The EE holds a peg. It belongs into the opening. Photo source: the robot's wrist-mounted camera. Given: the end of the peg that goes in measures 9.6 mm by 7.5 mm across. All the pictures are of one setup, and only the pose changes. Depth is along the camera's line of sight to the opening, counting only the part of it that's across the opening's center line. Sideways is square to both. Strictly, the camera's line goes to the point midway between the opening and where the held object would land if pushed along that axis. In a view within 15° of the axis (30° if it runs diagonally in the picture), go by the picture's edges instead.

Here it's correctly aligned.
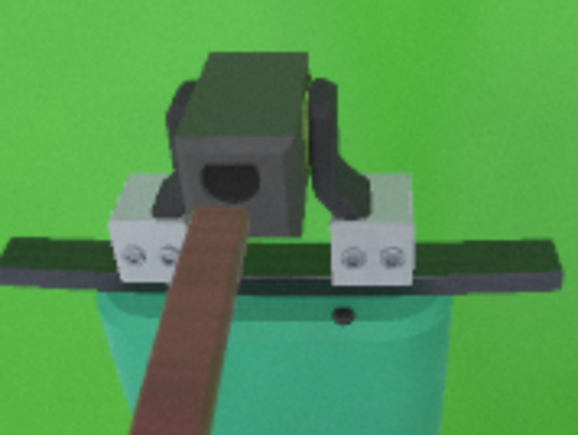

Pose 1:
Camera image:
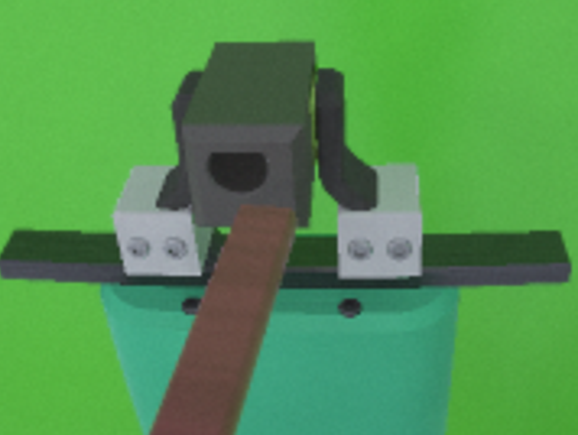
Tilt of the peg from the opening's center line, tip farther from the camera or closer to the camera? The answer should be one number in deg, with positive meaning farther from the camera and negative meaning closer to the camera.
-2

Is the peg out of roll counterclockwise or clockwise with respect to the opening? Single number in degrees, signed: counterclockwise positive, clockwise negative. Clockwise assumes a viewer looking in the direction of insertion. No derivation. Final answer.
0

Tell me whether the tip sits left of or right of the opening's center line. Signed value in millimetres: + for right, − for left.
6

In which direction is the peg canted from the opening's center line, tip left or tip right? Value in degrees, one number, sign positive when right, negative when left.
6

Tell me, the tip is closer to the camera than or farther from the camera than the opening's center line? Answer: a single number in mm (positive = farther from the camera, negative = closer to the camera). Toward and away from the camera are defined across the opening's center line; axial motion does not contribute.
0

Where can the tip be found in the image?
(267, 220)

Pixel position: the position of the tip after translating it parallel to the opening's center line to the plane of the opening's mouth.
(274, 178)

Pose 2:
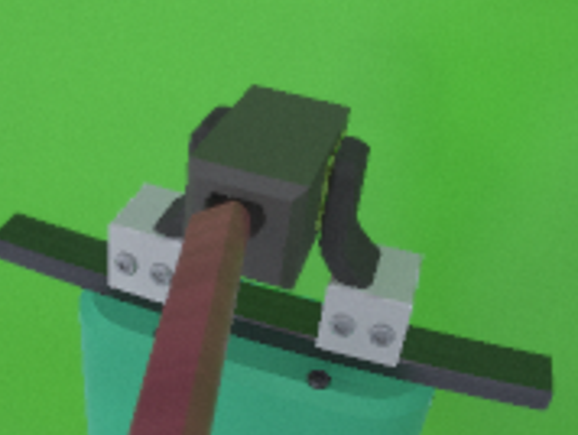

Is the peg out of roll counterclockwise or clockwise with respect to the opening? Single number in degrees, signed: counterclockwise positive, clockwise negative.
31

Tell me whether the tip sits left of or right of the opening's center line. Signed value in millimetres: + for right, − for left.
-1

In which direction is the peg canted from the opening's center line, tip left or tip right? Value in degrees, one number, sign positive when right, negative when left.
-12

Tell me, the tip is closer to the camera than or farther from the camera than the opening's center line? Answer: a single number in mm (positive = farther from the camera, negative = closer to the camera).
-2

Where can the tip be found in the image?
(220, 220)

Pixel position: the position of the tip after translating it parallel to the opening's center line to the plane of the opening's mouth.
(231, 204)

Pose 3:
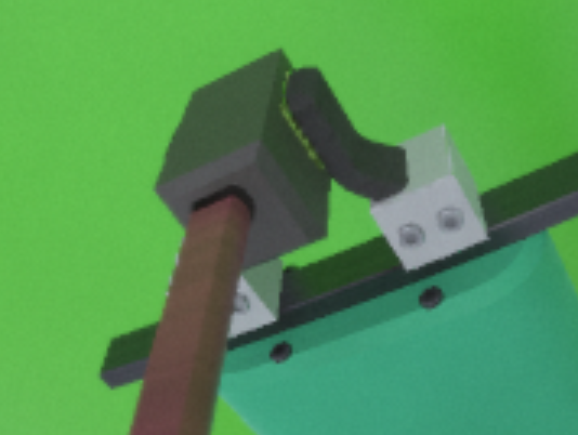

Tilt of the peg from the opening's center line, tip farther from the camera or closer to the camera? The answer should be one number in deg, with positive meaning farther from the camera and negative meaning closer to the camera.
-1

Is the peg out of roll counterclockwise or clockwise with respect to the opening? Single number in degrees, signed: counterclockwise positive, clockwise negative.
0

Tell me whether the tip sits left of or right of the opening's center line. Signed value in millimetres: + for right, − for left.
0

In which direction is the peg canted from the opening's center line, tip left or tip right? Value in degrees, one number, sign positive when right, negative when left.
0

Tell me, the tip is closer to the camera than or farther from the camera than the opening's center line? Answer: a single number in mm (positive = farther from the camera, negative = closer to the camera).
0

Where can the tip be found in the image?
(220, 217)

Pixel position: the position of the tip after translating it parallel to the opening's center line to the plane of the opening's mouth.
(222, 209)

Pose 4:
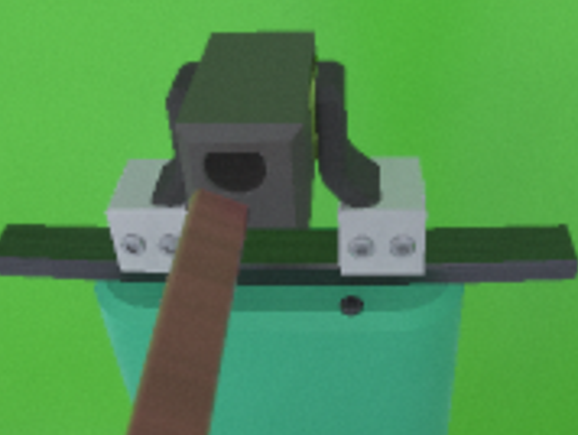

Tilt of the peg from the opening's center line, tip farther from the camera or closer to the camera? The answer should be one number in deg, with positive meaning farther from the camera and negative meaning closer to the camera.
0

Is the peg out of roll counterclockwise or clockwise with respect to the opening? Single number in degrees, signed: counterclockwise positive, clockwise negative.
-25

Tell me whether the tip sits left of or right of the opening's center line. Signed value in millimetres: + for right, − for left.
-1

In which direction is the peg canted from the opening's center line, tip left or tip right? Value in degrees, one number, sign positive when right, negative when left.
0

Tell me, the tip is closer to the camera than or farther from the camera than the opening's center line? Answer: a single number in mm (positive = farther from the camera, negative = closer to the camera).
3

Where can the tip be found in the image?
(218, 209)

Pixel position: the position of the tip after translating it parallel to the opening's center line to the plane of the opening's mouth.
(225, 183)

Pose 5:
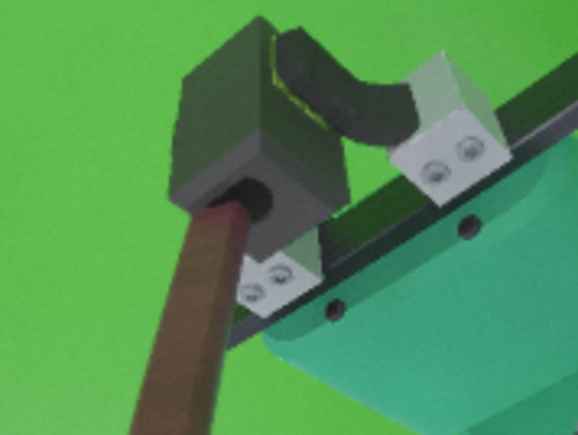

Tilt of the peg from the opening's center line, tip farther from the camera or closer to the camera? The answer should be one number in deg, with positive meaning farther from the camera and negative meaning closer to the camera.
7

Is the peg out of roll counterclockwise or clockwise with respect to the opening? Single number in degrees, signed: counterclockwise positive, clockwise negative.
-21

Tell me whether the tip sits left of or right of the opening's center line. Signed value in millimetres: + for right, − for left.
-3

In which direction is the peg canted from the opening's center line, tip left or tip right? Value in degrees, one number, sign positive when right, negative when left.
7

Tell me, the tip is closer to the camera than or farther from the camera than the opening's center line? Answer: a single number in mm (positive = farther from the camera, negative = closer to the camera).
3

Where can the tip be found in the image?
(220, 220)

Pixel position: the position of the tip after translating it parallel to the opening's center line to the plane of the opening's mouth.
(220, 217)
